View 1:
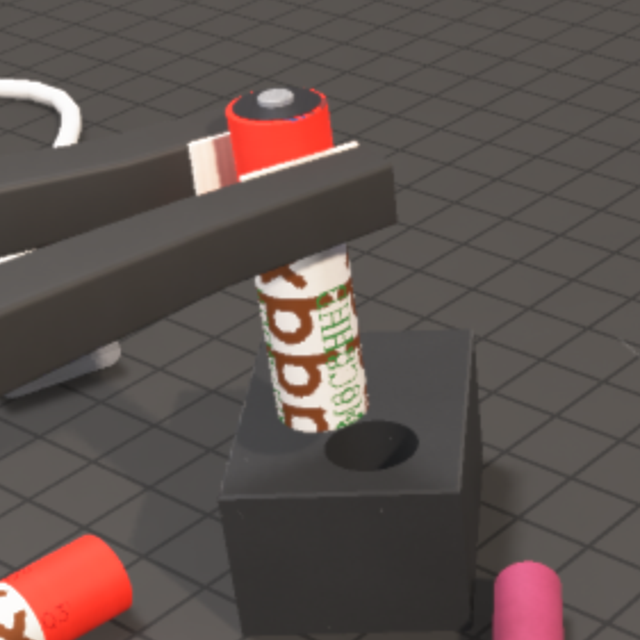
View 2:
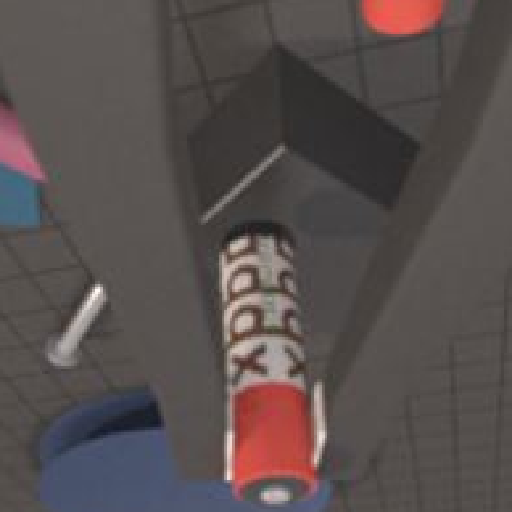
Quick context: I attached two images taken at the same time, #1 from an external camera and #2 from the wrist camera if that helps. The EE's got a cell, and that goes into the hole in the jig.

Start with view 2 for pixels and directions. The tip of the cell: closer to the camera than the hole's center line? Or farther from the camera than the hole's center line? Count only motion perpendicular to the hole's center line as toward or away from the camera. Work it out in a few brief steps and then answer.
View 2: leading end at (256, 258), hole at (259, 244)
View 1: leading end at (323, 410), hole at (371, 445)
Let g be the gap along the axis, d the offset away from view 2's camera, and s the offset to the right in view 2
s ≈ -0.6 mm
In view 2 it looks 2.6 mm out along the axis: 0.77 g + 0.64 d = 2.6
In view 1 it looks -6.8 mm across the axis (right is positive): 0.84 d - 0.55 s = -6.8
Solving: g = 10.4 mm, d = -8.5 mm
So: Closer
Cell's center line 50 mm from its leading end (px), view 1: (276, 103)
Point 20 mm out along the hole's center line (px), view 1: (358, 337)
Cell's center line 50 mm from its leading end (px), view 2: (275, 491)
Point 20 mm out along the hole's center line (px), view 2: (262, 323)
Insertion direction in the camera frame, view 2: [-0.01, -0.89, 0.45]
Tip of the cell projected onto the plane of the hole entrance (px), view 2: (255, 217)
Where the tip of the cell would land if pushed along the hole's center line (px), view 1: (331, 466)
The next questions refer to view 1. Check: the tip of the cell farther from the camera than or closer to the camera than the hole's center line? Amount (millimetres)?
Closer, 5.0 mm
